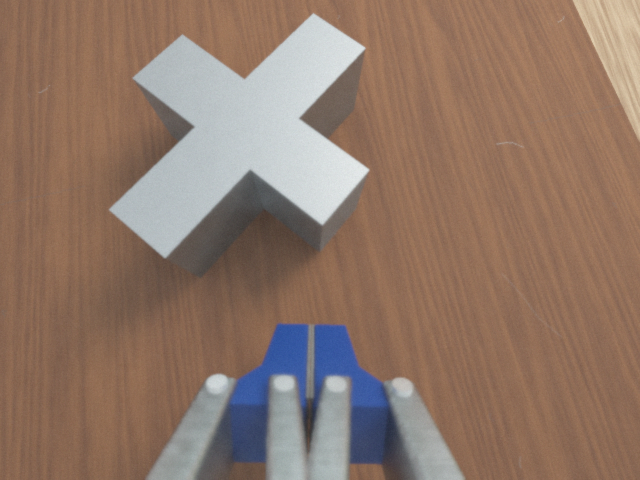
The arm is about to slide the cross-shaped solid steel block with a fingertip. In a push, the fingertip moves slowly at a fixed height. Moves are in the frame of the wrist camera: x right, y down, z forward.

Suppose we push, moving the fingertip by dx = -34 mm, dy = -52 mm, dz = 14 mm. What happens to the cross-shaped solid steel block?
It slides, and turns clockwise by about 20° (seen from above).
